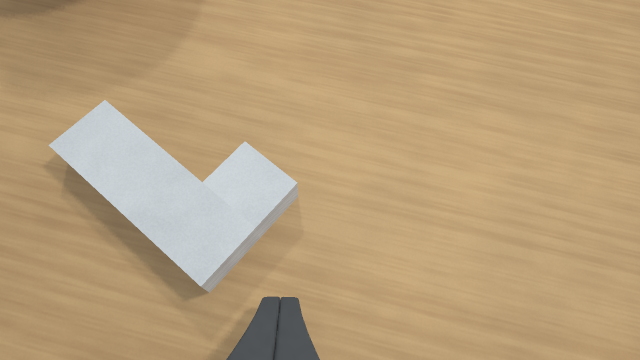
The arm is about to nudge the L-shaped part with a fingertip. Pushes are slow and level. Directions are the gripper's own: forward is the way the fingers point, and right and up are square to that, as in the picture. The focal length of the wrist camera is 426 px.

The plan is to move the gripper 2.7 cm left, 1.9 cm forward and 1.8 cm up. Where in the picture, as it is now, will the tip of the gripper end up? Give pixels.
[215, 229]

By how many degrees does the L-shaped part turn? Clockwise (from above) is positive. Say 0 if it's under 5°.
0
